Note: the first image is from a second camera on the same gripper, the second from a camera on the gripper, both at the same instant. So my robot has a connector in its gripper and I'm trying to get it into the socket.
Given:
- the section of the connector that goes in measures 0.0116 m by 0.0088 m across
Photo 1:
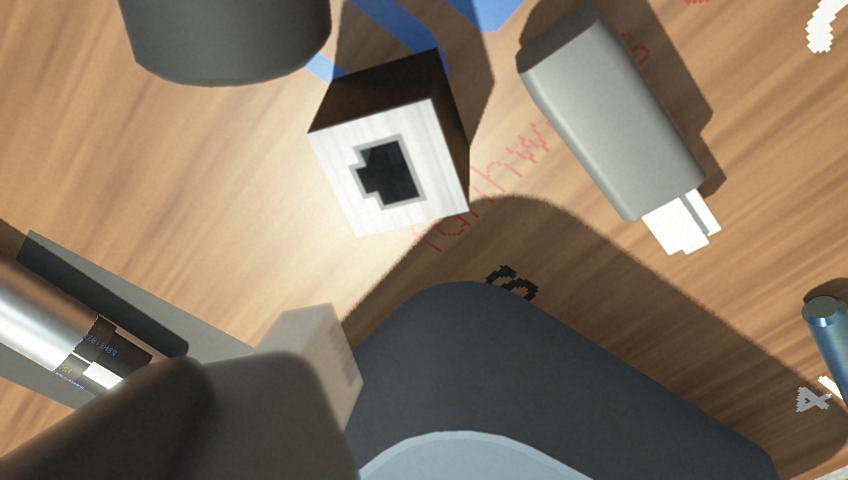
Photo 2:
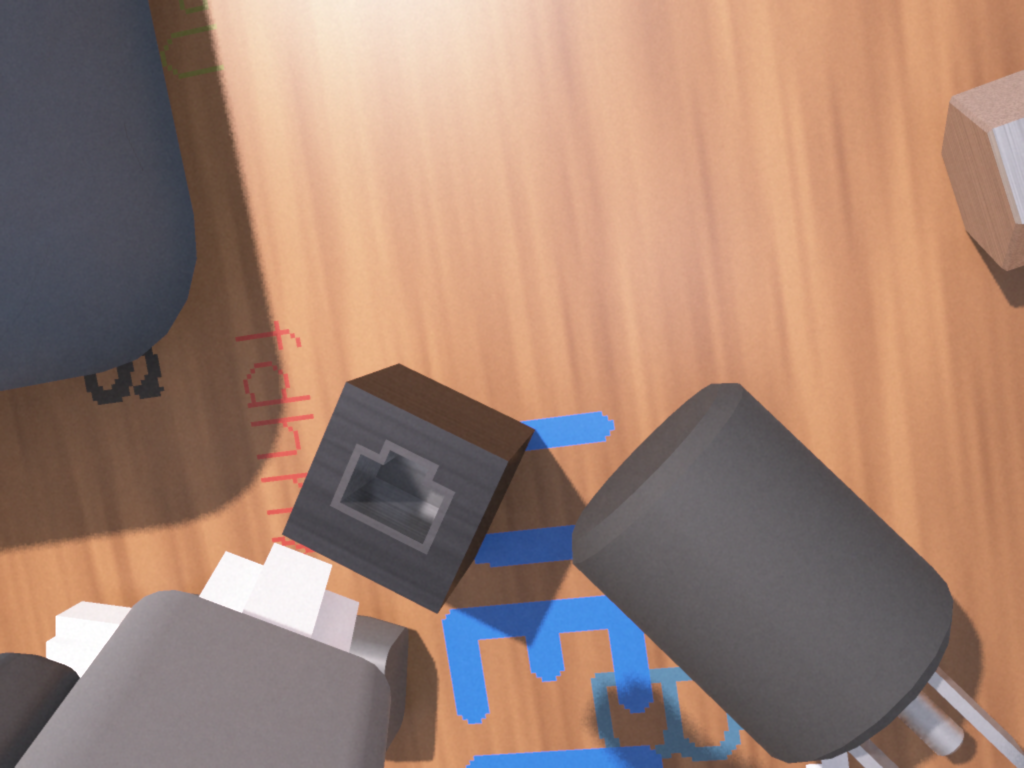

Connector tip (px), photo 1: (323, 346)
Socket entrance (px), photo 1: (390, 173)
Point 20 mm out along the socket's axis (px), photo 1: (376, 242)
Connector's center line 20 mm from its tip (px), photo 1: (257, 466)
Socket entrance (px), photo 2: (391, 498)
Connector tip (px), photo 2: (278, 610)
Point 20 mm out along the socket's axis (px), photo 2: (337, 543)
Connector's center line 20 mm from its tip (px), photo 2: (223, 754)
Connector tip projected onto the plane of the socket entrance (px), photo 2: (417, 489)
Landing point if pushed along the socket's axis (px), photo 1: (371, 165)

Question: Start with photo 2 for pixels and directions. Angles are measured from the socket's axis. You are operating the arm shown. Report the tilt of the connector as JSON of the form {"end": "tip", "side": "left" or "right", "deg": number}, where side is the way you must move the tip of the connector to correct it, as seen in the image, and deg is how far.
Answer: {"end": "tip", "side": "right", "deg": 13.6}

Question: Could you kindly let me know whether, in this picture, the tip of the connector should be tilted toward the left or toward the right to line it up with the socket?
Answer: The tip should be tilted toward the right.

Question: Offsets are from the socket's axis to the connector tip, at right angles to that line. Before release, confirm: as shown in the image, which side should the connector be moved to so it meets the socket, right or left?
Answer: Left

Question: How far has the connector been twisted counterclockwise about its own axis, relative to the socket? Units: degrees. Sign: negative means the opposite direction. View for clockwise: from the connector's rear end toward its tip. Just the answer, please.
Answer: -0.3

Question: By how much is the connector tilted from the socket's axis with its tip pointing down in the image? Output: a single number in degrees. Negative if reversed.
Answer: -5.1

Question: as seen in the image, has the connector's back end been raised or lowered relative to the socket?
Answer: it's been lowered.

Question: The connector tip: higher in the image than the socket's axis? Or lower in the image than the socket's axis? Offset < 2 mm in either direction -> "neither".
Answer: neither

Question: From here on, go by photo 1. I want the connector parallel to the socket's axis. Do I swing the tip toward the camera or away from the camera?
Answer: Toward

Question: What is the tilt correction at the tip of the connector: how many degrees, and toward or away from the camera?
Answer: 11.9° toward the camera

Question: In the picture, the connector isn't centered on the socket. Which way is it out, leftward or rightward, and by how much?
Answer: Leftward, 3.7 mm

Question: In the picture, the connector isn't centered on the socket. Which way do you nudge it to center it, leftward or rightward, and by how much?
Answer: Rightward, 3.7 mm
